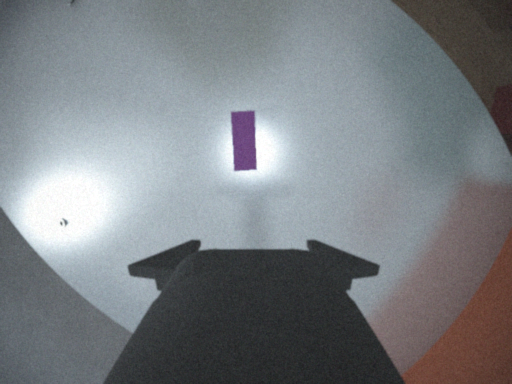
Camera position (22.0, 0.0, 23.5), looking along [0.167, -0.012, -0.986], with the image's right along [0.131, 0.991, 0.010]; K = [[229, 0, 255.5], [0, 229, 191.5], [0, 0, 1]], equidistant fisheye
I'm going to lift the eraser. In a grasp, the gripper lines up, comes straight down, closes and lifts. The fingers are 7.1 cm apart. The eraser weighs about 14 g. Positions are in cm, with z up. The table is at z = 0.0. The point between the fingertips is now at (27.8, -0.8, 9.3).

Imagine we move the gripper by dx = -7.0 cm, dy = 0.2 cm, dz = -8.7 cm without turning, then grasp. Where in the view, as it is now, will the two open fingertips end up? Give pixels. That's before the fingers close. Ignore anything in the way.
(210, 142) and (281, 142)

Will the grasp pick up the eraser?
Yes

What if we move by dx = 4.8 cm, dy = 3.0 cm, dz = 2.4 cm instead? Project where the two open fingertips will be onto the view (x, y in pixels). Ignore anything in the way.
(254, 317) and (357, 309)

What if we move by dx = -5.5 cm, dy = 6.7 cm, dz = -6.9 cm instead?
(279, 148) and (351, 150)

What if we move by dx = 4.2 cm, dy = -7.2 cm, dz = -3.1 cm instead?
(145, 276) and (219, 282)

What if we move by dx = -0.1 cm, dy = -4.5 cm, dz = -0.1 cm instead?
(143, 244) and (240, 248)

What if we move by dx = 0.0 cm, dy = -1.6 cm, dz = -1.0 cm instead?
(182, 239) and (280, 240)

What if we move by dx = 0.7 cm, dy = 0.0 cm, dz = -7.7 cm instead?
(219, 219) and (290, 219)

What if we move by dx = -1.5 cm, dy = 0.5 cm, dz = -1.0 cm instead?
(207, 216) and (309, 216)

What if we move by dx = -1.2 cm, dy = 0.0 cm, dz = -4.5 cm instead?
(209, 209) and (293, 209)
